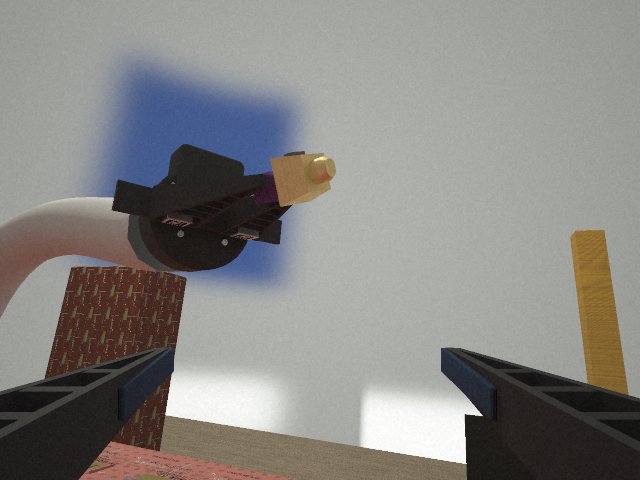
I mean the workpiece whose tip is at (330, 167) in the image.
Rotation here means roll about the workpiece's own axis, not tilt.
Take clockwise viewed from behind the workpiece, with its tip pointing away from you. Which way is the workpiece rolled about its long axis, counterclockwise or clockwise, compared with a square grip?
clockwise

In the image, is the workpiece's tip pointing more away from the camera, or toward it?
toward

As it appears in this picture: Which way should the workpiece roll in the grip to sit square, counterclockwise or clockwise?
clockwise

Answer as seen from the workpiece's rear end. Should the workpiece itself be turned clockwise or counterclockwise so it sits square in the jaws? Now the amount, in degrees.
counterclockwise, 22 degrees

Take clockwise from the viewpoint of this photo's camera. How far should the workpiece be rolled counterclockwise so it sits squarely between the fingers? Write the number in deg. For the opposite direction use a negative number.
-22
